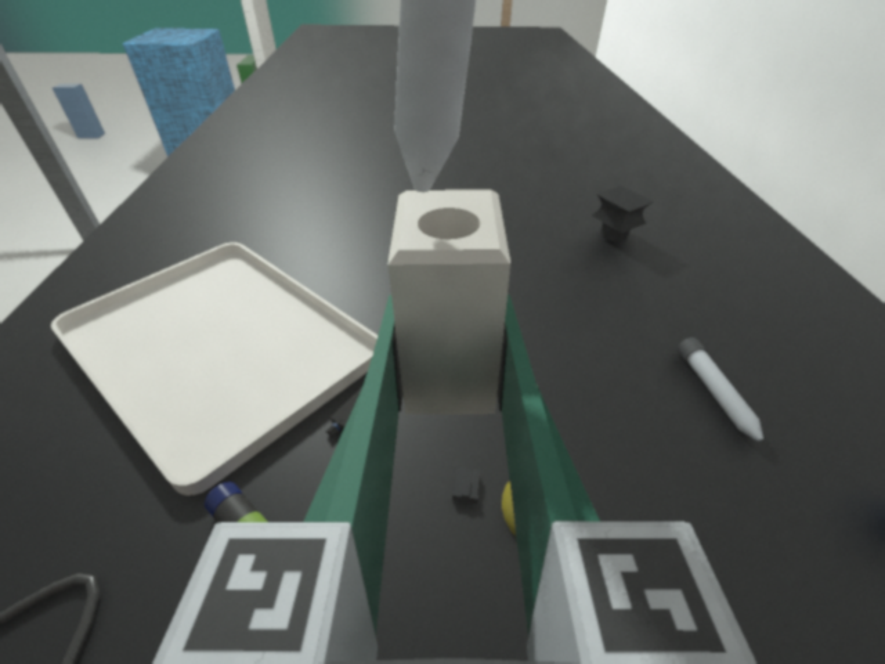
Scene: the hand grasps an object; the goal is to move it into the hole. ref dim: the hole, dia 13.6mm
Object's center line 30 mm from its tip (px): (436, 18)
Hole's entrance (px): (448, 222)

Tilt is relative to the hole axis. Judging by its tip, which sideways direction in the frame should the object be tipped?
Right
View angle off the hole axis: 60°

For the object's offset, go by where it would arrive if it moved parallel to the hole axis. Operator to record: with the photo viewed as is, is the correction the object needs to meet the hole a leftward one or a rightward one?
Rightward

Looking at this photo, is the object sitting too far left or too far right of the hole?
It's sitting too far left.
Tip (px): (421, 189)
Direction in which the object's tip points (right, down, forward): [-0.11, 0.79, 0.60]

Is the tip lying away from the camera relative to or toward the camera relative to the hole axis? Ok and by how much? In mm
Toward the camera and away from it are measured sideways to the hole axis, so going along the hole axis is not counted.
Away, 3.0 mm

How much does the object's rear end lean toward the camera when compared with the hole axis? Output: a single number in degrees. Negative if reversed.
-5

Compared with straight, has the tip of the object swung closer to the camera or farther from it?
closer
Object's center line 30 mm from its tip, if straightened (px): (413, 19)
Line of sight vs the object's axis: 70°
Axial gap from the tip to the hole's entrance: 6.3 mm
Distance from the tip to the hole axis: 6.3 mm
